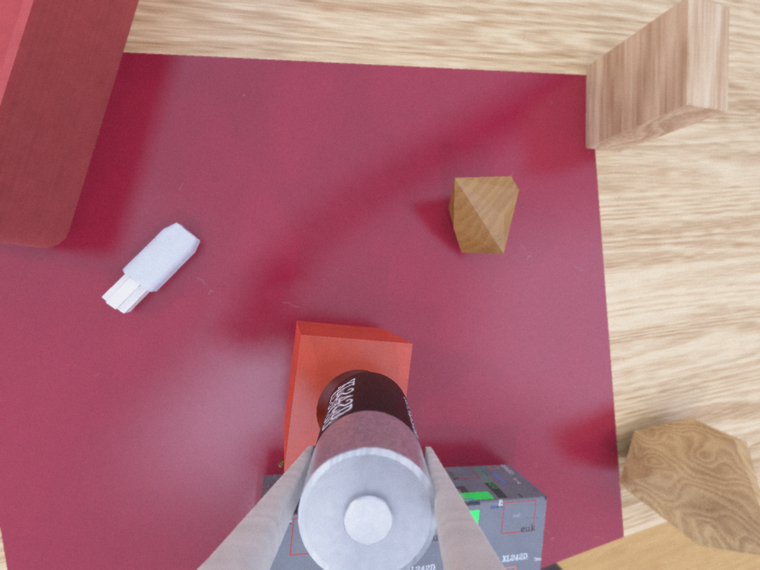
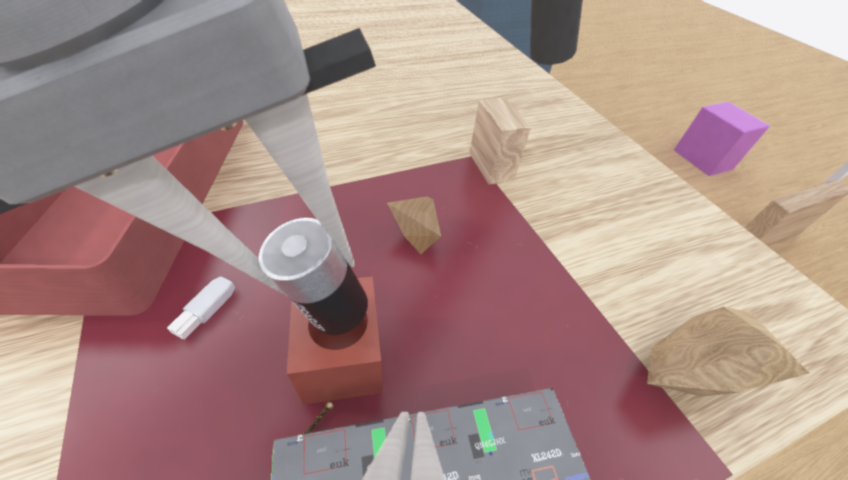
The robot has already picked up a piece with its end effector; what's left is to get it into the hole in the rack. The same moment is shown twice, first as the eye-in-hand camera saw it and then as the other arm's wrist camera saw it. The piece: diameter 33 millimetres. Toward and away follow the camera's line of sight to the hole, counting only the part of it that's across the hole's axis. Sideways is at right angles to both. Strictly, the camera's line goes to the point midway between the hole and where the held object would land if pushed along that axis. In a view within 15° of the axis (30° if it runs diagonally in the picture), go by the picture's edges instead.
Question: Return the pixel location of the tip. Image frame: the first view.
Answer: (367, 411)
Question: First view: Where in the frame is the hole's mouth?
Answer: (356, 408)
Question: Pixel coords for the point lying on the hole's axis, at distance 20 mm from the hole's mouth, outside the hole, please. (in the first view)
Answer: (366, 427)
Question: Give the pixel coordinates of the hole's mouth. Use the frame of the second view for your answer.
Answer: (338, 322)
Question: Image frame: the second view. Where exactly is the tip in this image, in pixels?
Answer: (340, 307)
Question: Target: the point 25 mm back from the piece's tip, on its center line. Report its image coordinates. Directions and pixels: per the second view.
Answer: (324, 286)
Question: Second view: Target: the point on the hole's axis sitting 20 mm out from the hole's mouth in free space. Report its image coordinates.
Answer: (334, 304)
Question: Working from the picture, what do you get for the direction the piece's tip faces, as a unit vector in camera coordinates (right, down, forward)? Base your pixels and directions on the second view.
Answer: [0.14, 0.58, 0.80]
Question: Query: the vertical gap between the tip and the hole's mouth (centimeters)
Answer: 1.11
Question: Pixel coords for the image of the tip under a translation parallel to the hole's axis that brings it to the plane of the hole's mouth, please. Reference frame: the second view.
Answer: (341, 317)
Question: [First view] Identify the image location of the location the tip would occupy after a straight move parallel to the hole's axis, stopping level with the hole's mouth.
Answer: (361, 402)
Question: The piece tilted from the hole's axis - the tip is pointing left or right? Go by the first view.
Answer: Right
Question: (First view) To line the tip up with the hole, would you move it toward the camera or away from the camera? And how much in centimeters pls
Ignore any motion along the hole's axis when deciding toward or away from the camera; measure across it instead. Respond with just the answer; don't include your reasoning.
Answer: 0.10 cm away
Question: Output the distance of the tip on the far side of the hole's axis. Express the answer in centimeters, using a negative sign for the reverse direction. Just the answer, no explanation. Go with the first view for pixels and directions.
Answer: -0.10
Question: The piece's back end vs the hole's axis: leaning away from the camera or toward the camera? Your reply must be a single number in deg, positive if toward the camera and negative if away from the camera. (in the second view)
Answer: 1
